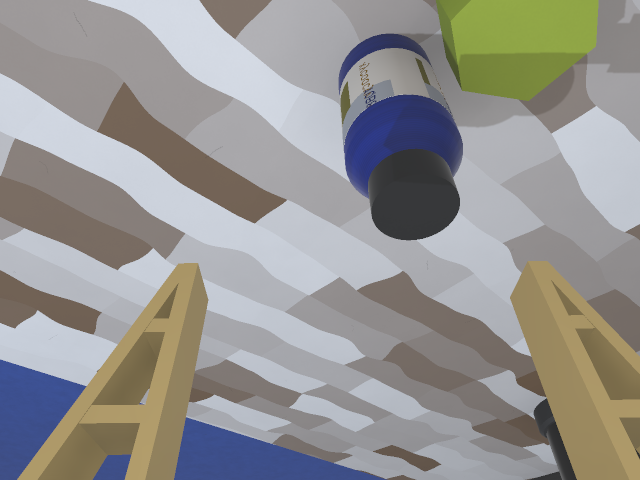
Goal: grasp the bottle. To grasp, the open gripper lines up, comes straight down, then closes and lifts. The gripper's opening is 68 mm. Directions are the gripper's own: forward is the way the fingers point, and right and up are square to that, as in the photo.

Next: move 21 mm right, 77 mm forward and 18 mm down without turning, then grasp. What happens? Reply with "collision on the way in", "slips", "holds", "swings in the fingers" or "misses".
holds

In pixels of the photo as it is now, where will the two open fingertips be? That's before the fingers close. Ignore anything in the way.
(307, 149) and (494, 148)

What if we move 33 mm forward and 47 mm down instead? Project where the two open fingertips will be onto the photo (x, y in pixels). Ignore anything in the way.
(244, 294) and (443, 293)

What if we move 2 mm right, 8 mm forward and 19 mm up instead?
(205, 189) and (549, 187)
